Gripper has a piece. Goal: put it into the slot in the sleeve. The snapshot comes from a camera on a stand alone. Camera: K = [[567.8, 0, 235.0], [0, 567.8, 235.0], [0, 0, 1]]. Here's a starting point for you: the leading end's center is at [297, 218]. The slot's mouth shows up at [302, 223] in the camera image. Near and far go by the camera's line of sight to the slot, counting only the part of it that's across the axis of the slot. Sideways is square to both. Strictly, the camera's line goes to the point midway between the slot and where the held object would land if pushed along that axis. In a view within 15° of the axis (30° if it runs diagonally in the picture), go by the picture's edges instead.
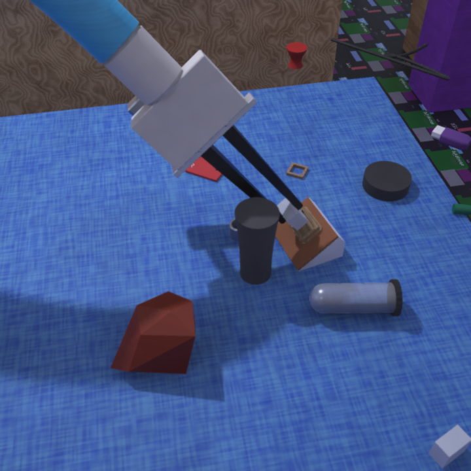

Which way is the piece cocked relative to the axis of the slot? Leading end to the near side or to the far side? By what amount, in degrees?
1.8 degrees to the near side

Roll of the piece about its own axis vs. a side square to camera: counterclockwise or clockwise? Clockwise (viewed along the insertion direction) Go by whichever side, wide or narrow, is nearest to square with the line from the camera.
clockwise
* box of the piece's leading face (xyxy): [286, 205, 308, 230]
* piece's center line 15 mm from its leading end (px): [290, 212]
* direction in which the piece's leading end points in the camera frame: [0.58, 0.39, 0.72]
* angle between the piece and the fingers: 20.6 degrees
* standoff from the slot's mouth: 11 mm
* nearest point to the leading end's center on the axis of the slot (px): [297, 219]
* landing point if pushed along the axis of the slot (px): [302, 222]
